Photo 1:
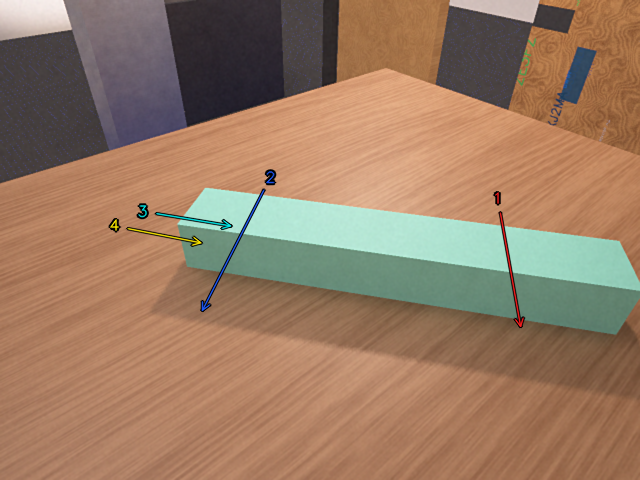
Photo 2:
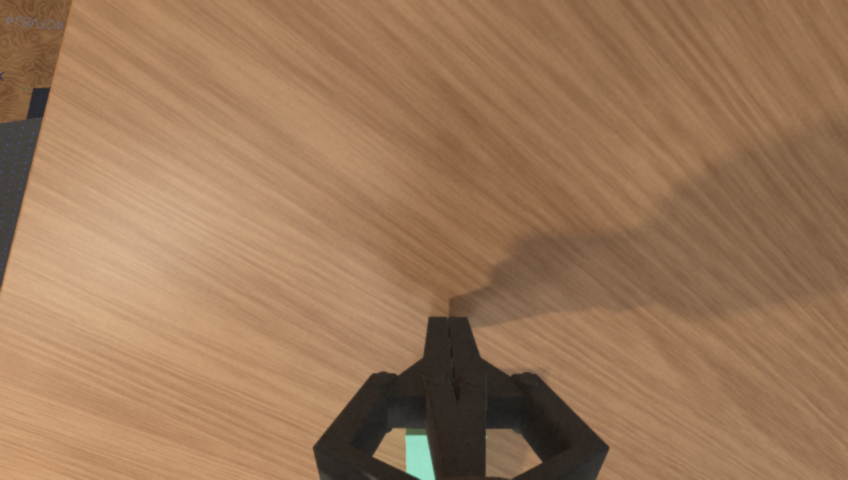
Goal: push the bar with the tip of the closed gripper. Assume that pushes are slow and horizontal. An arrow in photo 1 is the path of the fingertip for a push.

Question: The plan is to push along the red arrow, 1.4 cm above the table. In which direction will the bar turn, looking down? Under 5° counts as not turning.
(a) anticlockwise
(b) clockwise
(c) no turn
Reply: b
